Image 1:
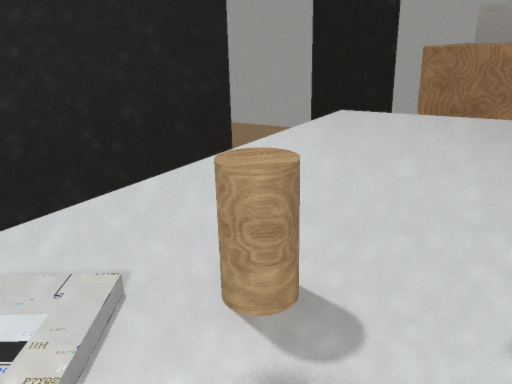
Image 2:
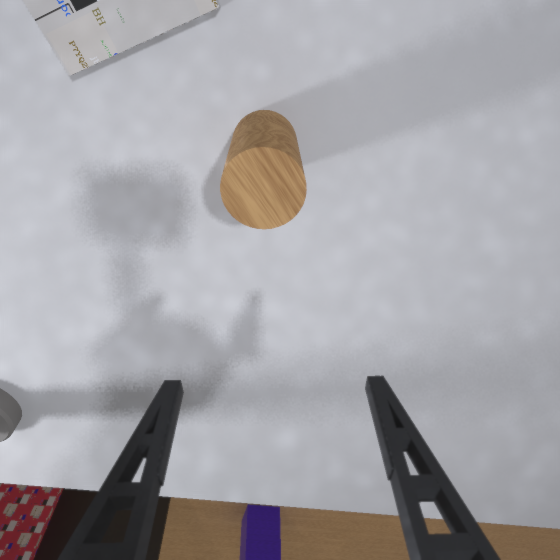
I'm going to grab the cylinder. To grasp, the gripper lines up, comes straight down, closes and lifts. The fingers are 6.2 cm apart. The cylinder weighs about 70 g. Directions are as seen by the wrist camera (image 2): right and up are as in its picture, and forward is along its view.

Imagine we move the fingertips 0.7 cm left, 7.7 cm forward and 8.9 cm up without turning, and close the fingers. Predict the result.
It's held firmly, and lifts cleanly.

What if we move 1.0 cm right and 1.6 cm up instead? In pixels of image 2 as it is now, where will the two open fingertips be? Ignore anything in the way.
(212, 338) and (395, 334)

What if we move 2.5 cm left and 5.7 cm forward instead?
(160, 353) and (288, 351)

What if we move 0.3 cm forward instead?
(185, 383) and (363, 379)

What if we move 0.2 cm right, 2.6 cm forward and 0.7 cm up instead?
(203, 350) and (355, 347)
